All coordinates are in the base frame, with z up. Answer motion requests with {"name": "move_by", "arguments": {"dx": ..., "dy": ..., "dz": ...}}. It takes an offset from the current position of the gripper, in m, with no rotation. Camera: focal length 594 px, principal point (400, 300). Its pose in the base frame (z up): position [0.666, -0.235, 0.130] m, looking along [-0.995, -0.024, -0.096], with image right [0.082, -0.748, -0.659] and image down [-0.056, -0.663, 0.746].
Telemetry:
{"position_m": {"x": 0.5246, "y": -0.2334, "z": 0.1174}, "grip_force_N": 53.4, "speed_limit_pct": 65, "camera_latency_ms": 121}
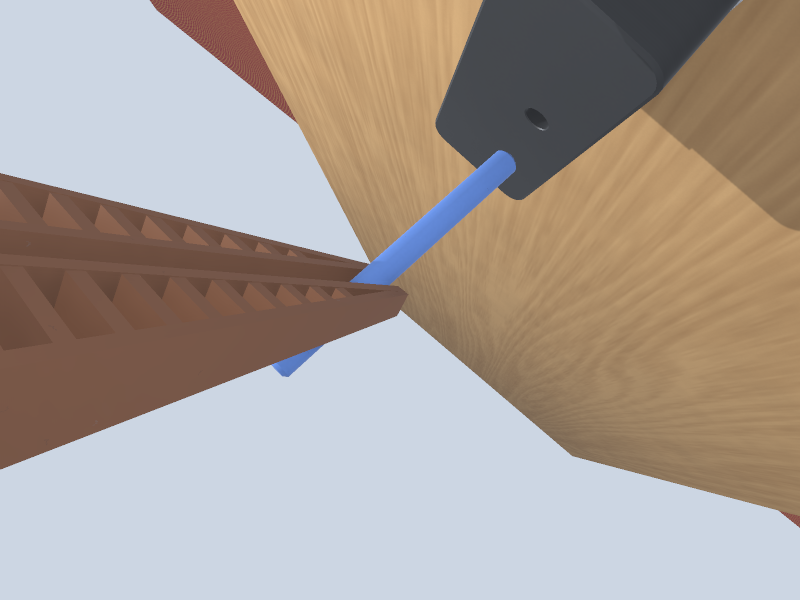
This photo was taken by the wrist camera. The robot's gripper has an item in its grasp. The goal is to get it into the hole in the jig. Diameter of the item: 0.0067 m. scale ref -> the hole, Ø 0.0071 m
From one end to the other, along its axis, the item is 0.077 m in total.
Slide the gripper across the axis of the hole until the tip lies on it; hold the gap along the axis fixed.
{"name": "move_by", "arguments": {"dx": -0.0008, "dy": 0.0014, "dz": 0.0000}}
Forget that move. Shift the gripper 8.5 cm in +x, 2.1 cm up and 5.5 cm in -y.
{"name": "move_by", "arguments": {"dx": 0.0850, "dy": -0.0550, "dz": 0.0210}}
